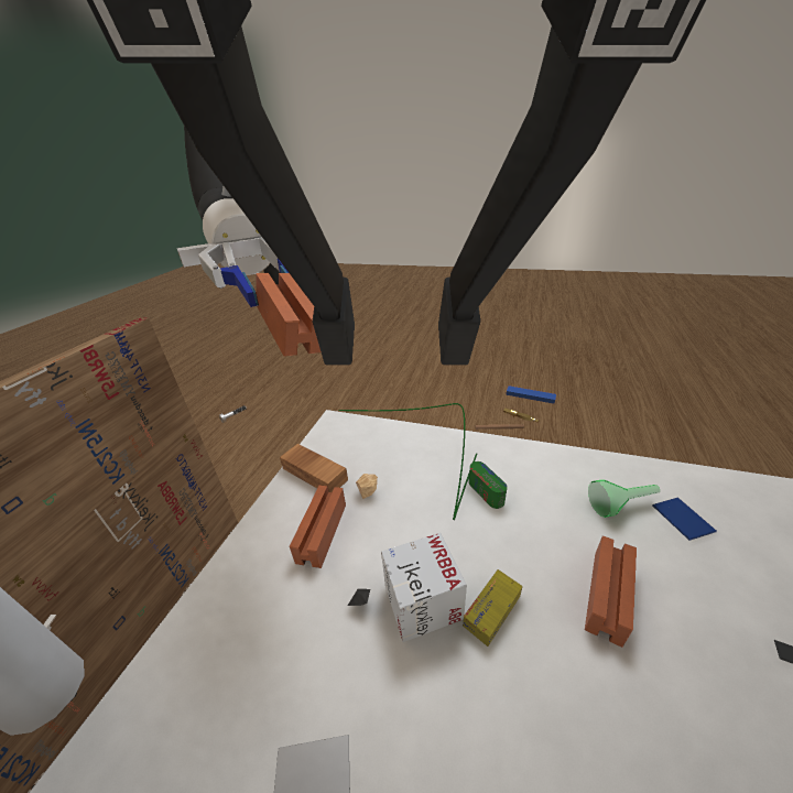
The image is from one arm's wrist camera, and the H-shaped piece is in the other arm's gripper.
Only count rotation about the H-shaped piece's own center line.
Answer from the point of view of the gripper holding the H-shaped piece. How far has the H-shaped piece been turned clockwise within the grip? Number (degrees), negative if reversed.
-11
